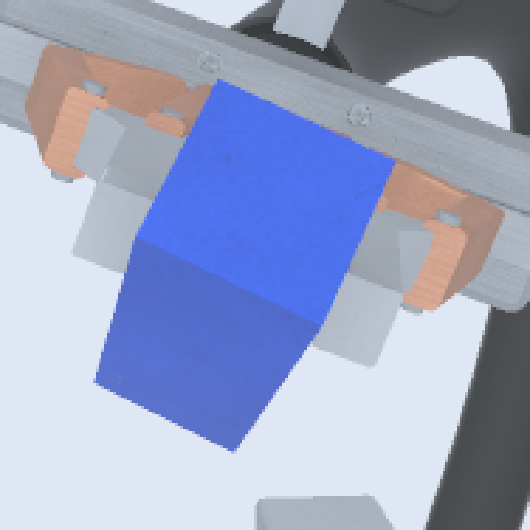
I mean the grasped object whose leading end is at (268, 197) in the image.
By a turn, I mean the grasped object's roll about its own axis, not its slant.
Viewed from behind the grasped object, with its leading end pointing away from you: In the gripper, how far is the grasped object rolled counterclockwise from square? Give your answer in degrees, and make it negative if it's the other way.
6
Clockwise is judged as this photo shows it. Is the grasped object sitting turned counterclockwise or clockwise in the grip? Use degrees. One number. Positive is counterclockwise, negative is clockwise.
-6
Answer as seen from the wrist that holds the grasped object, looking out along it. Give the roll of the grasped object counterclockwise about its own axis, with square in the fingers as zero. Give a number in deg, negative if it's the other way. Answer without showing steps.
6
